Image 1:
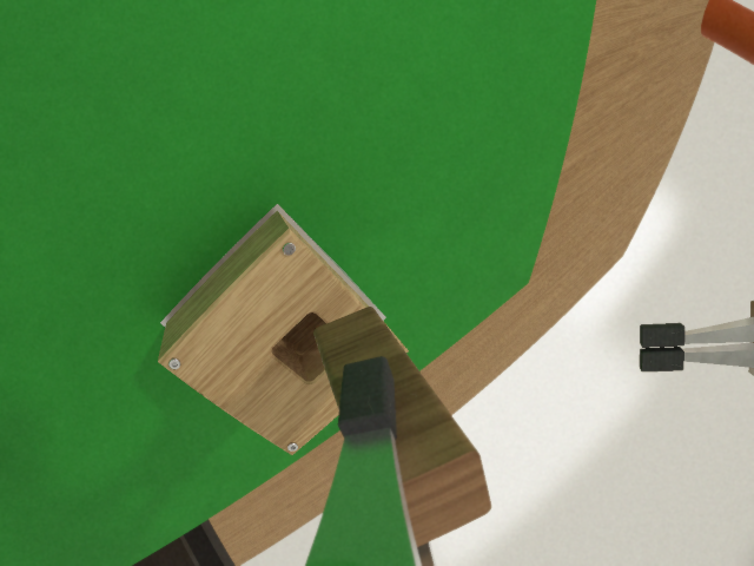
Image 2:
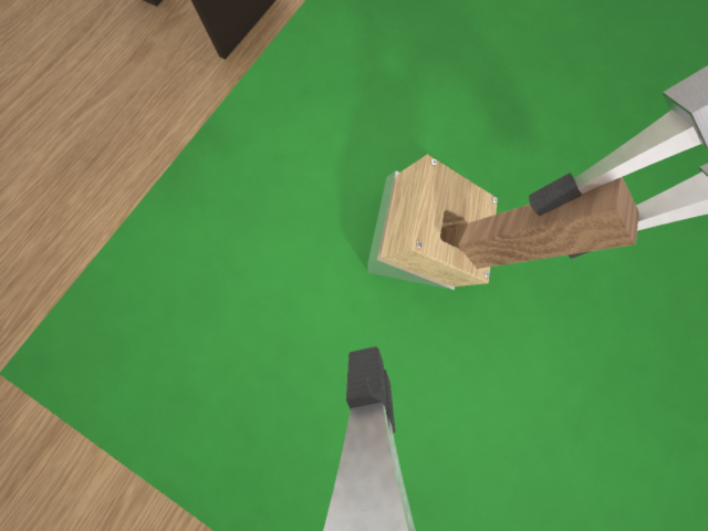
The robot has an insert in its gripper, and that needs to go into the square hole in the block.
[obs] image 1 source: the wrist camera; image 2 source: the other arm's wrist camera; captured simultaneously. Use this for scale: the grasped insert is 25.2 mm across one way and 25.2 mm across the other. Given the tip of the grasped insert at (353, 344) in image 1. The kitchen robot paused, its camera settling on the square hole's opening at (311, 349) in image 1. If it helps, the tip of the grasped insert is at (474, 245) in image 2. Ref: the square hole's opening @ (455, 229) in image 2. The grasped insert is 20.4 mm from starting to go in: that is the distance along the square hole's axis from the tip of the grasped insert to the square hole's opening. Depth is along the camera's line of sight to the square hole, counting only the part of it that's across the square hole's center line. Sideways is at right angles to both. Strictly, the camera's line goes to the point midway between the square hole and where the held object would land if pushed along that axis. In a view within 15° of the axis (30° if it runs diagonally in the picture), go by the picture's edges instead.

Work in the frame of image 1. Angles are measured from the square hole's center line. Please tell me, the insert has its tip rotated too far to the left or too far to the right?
Too far to the right.
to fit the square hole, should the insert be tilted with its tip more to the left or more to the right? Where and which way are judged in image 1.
left
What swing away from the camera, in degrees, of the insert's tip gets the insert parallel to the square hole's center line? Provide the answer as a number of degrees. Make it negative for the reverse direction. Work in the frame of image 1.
-3.6
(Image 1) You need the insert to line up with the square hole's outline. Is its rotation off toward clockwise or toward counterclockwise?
It's off toward clockwise.
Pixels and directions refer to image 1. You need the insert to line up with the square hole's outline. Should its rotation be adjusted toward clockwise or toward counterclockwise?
It should be adjusted toward counterclockwise.
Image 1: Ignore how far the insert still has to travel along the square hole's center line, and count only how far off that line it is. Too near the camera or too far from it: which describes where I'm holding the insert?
Too near the camera.
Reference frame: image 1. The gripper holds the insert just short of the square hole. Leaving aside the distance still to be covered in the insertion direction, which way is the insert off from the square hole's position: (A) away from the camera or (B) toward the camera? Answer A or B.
B
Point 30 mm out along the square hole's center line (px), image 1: (327, 387)
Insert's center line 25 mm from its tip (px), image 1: (369, 376)
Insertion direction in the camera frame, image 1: [-0.34, -0.34, 0.88]
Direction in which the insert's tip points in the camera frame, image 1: [-0.27, -0.31, 0.91]
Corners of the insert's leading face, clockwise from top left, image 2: (469, 220), (488, 244), (478, 270), (458, 246)
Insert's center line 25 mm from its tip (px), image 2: (507, 237)
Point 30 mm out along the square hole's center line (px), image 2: (487, 219)
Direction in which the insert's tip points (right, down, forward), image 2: [-0.57, 0.13, 0.81]
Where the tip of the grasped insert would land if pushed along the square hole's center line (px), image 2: (452, 250)
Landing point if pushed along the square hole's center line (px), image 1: (339, 322)
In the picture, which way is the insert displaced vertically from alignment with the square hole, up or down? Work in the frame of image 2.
Down
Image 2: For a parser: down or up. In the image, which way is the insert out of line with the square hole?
down
